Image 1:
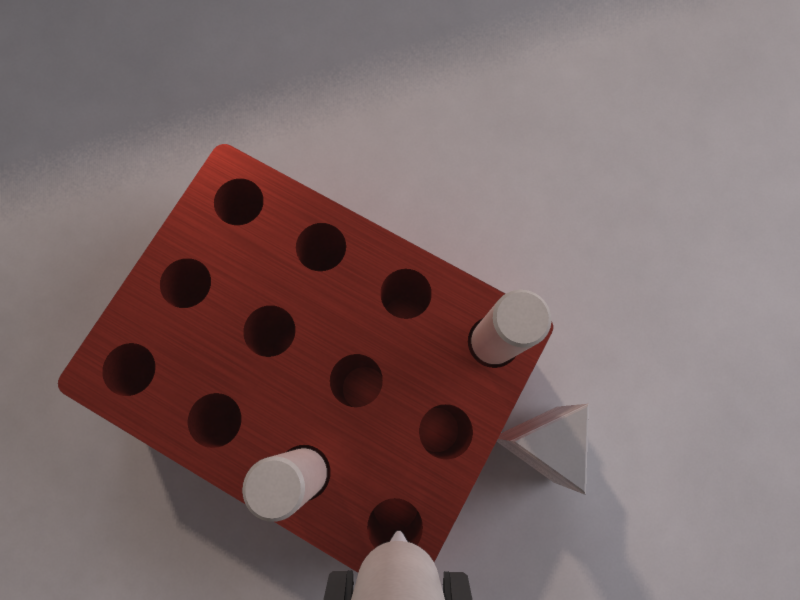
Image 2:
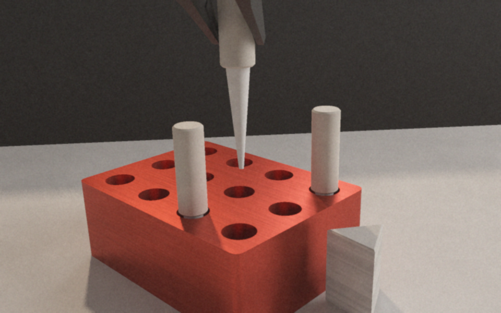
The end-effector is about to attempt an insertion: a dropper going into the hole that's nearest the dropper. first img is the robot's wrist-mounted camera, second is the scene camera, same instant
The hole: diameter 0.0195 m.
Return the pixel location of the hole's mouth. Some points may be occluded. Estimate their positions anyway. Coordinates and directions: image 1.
(394, 527)
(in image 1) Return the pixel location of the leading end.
(398, 535)
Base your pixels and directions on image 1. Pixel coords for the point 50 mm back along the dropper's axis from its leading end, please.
(398, 580)
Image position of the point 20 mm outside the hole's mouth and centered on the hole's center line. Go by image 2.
(238, 196)
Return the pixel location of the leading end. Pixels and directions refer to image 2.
(241, 168)
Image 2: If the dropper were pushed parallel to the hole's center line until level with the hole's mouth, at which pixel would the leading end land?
(243, 228)
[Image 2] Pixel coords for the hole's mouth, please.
(239, 231)
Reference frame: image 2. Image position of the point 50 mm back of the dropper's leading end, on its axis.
(238, 71)
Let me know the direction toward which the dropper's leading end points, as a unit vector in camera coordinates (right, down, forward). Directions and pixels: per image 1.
[0.00, 0.20, 0.98]
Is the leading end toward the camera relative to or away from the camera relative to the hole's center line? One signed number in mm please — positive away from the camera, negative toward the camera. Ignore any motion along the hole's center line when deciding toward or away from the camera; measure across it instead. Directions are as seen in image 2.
3.1
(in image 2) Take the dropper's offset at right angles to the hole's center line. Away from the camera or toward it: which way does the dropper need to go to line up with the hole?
toward
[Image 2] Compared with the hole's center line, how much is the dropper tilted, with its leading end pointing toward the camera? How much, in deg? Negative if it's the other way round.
0
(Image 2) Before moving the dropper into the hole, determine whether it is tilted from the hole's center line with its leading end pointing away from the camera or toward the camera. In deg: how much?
0°
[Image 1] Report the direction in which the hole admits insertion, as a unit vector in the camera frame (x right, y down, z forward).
[0.00, 0.20, 0.98]
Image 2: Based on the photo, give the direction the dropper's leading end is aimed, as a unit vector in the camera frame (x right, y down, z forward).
[0.03, 0.94, 0.34]
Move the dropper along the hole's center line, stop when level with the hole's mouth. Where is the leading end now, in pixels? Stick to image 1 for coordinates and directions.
(398, 516)
